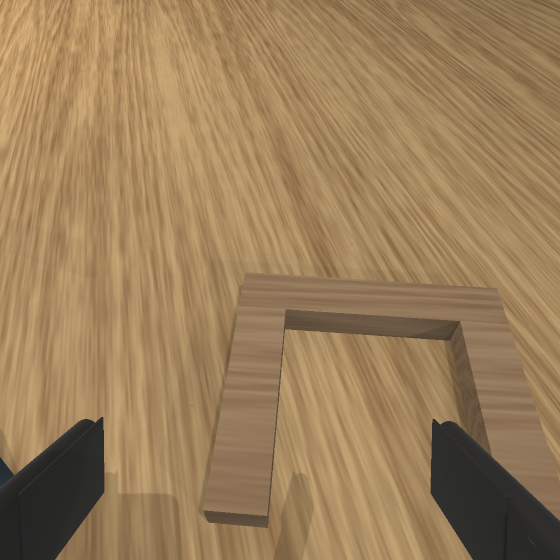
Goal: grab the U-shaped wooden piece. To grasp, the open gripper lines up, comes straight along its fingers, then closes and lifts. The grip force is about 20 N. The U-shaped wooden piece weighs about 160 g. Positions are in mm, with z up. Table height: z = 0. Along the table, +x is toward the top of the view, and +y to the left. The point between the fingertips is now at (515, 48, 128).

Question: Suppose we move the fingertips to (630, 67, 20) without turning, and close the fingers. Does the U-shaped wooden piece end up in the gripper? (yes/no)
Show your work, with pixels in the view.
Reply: Open fingertips: (171, 332) and (310, 333)
Their height above the table: 20 mm
Way in: clear.
The fingers overlap it by 13 mm from their tips.
Width at the pads: 30 mm
Once gripped, the pads press on it head-on.
Weight: about 160 g
Center of mass: (372, 364)
The pads can hold that.
Answer: yes

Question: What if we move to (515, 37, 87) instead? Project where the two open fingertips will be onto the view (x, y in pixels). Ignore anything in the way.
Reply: (173, 501) and (431, 502)

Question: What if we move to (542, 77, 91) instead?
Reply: (73, 418) and (307, 419)

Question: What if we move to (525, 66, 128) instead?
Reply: (48, 418) and (358, 419)

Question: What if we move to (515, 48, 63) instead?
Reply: (154, 520) and (385, 521)

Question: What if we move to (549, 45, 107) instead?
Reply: (155, 378) and (400, 380)

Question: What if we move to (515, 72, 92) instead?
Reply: (61, 496) and (327, 497)

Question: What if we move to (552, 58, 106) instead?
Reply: (120, 373) and (361, 374)
